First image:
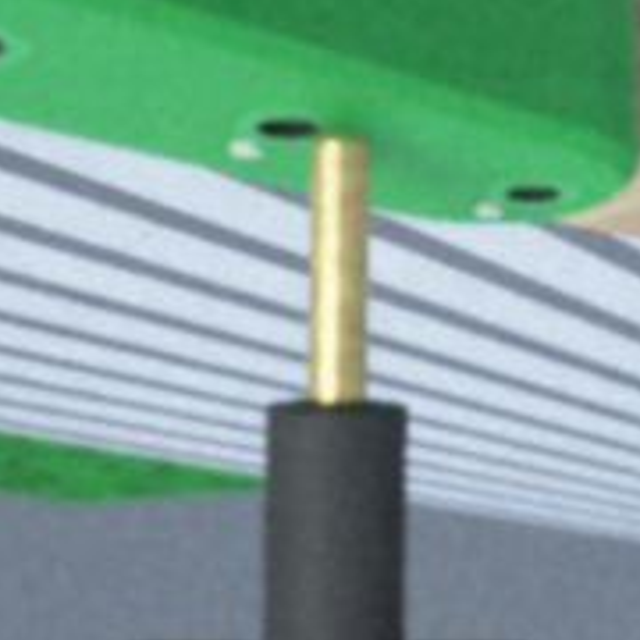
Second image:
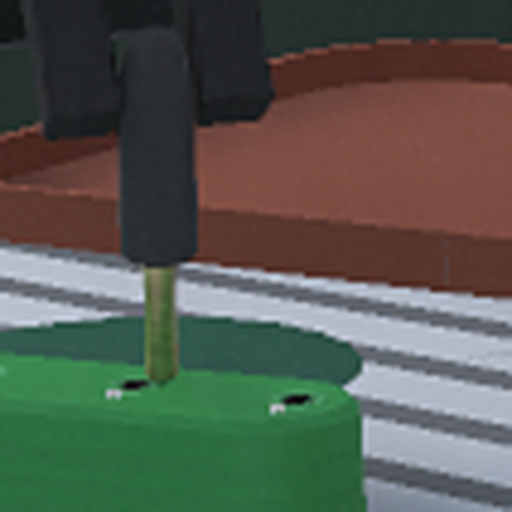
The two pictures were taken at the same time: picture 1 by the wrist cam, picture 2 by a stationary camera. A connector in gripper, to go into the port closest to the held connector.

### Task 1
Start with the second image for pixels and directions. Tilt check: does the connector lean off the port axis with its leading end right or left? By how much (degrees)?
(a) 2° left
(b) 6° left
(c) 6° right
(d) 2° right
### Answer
a
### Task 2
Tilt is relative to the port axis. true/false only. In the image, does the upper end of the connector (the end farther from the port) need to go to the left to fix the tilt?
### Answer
true
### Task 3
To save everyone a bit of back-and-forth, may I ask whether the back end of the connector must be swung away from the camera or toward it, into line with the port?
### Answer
Away
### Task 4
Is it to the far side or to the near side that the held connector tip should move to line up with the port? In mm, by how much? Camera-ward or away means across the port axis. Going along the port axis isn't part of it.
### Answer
near side, 1 mm
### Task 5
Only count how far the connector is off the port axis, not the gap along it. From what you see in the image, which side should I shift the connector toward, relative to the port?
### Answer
The left
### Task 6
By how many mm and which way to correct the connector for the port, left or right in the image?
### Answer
3 mm left
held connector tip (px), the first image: [341, 134]
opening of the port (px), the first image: [287, 128]
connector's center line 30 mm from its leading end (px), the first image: [334, 585]
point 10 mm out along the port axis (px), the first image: [283, 274]
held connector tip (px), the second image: [161, 377]
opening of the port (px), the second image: [134, 385]
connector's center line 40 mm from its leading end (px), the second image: [155, 87]
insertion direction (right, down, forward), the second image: [0.08, 0.99, 0.12]
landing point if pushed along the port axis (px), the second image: [162, 381]
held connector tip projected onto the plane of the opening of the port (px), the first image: [341, 126]
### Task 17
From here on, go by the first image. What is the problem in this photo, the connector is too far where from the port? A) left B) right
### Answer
B
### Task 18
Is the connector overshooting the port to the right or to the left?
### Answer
right
